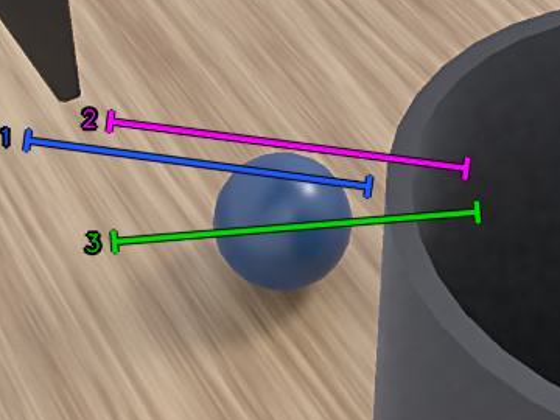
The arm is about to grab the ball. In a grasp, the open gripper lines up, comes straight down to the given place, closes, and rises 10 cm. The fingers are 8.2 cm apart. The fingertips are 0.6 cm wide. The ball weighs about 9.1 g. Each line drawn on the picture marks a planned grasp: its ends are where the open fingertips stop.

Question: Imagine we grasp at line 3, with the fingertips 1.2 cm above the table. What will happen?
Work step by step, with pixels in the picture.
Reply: Open fingertips: (114, 241) and (477, 212)
Way in: clear.
The fingers overlap it by 1.9 cm from their tips.
Width at the pads: 3.0 cm
Once gripped, the pads press on it head-on.
Weight: about 9.1 g
Center of mass: (282, 221), 0.1 cm horizontally from the middle of where it's gripped
The pads can hold that.
Answer: It's held firmly, and lifts cleanly.
